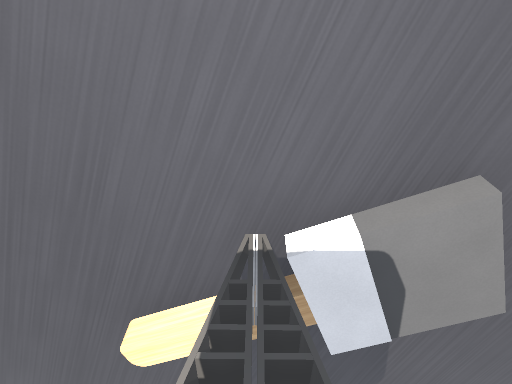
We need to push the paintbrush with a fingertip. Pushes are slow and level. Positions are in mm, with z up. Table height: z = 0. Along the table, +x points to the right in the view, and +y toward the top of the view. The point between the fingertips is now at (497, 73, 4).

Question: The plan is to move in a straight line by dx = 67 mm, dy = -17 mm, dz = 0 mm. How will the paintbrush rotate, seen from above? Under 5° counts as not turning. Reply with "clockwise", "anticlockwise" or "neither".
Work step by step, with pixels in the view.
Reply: The push goes from (255, 242) to (423, 276).
In the view, it goes mostly right.
The center of mass is at (332, 291).
The push's line passes above the center of mass.
Pushing right, above the center of mass, turns it clockwise.
Answer: clockwise

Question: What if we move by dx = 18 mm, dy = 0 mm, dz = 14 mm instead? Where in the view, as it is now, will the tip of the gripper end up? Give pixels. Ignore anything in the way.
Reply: (307, 269)

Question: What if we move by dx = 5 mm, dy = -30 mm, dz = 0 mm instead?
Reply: (268, 300)

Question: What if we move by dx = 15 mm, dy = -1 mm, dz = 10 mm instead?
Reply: (297, 263)

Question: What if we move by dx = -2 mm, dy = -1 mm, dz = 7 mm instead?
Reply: (249, 257)
